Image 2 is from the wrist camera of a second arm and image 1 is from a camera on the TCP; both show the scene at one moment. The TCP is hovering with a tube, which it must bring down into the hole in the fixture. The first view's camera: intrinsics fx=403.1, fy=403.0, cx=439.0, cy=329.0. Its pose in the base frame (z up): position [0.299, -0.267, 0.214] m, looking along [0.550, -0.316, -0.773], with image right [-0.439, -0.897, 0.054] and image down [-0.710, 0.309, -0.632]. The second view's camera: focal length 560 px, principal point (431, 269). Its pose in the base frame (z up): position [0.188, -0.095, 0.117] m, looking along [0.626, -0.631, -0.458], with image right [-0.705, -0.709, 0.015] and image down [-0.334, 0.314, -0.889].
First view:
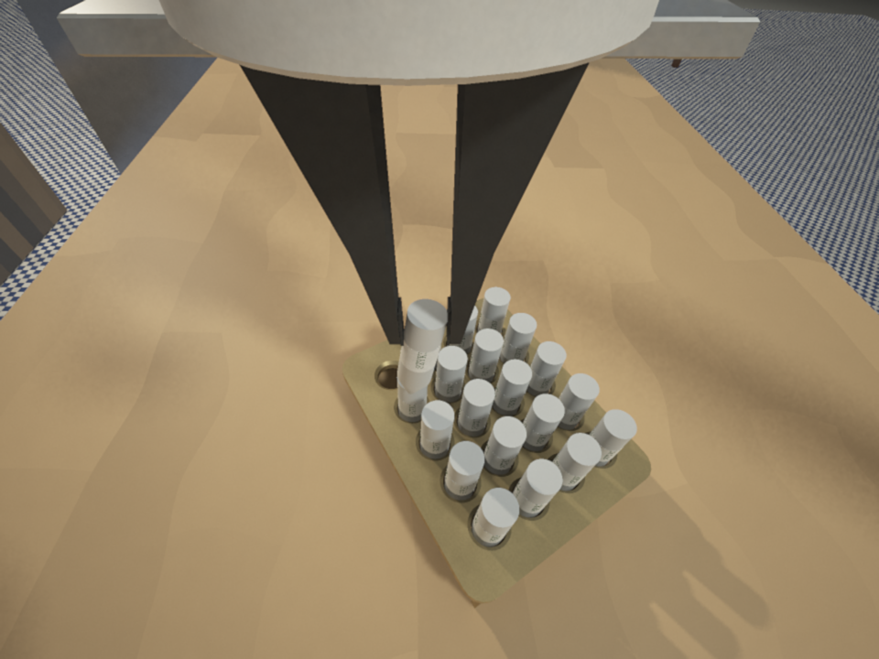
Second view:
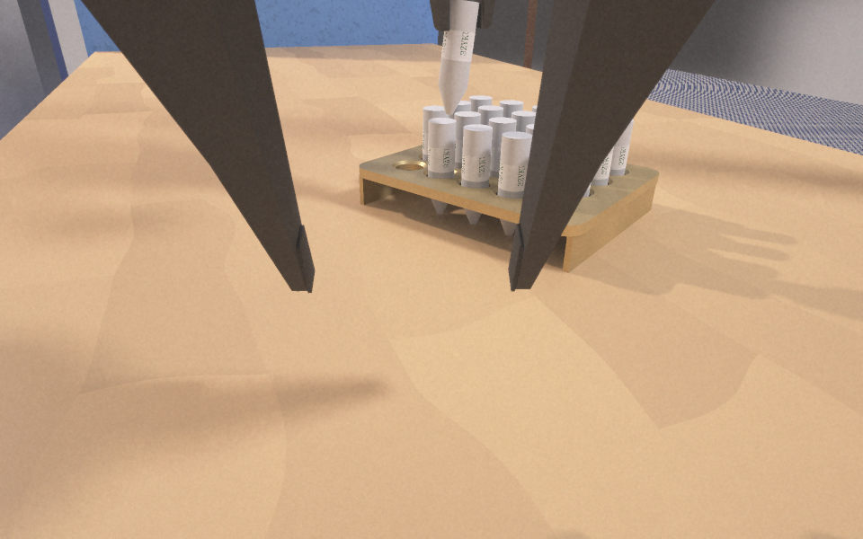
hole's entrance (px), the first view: (392, 374)
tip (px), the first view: (410, 390)
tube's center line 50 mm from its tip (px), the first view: (427, 316)
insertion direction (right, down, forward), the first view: [-0.05, 0.63, 0.77]
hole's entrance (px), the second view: (409, 165)
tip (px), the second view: (449, 113)
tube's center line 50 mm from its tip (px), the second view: (463, 4)
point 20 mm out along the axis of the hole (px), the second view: (409, 129)
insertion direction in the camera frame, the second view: [-0.01, 0.89, 0.46]
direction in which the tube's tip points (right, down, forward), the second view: [-0.12, 0.90, 0.41]
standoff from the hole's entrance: 34 mm
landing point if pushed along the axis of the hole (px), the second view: (447, 179)
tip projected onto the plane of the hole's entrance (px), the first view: (410, 425)

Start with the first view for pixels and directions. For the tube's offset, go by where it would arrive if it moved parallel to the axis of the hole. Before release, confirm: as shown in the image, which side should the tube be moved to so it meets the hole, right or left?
Left

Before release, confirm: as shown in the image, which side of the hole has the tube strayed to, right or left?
Right

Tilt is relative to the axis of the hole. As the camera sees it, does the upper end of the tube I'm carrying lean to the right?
Yes

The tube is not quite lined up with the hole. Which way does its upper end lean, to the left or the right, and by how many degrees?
To the right, 7°

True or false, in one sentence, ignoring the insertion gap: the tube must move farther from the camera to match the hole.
True, it must move farther from the camera.

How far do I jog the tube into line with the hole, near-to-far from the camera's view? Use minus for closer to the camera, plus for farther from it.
+31 mm

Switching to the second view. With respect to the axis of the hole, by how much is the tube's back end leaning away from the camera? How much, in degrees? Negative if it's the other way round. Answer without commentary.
3

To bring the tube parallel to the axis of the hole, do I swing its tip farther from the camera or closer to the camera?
farther
